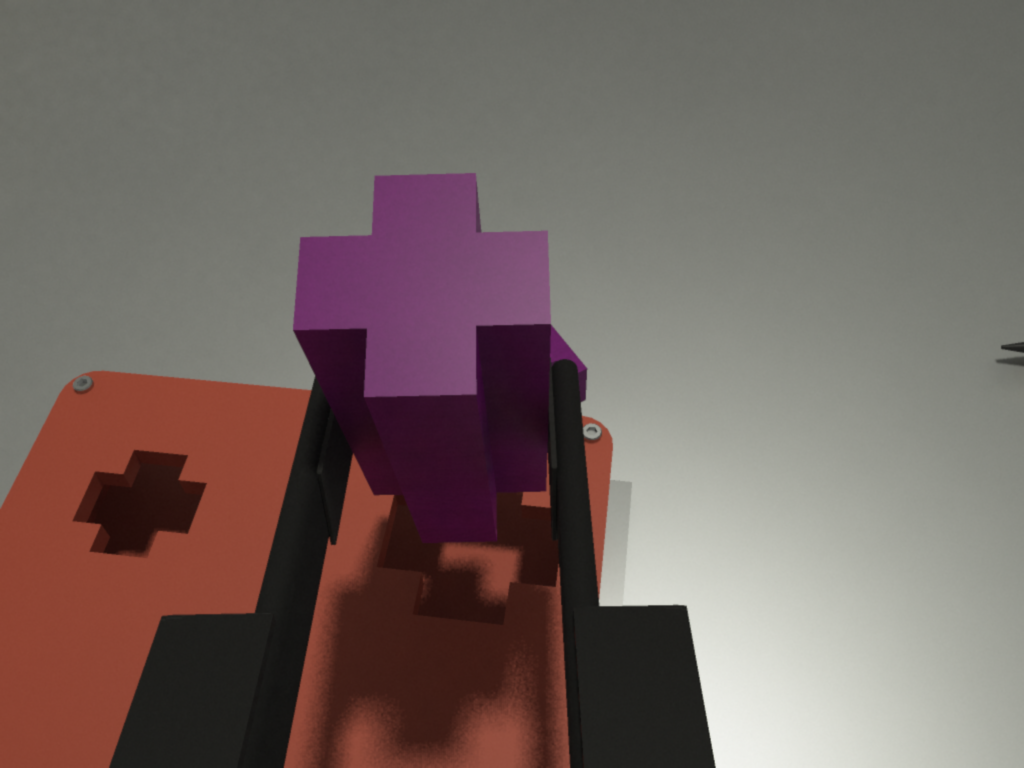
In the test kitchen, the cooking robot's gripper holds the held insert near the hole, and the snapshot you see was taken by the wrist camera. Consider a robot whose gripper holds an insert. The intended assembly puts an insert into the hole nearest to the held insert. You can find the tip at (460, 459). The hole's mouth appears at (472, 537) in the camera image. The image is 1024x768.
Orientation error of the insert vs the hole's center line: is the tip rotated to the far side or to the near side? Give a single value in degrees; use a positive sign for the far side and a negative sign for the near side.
+14

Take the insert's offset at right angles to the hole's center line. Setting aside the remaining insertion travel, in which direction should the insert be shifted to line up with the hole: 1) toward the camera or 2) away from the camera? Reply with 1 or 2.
1

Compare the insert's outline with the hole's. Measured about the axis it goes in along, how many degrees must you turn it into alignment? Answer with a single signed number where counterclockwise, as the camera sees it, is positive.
-8 degrees

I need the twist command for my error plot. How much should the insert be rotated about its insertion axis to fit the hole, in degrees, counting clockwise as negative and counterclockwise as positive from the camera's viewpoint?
-8°

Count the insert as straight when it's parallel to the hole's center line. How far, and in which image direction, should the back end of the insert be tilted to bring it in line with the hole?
2° to the right

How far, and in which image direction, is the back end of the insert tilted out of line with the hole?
2° to the left

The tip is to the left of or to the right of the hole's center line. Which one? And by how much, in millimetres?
0.6 mm left
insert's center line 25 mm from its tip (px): (450, 413)
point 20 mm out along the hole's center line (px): (466, 491)
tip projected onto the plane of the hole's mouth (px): (468, 525)
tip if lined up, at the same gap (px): (464, 472)
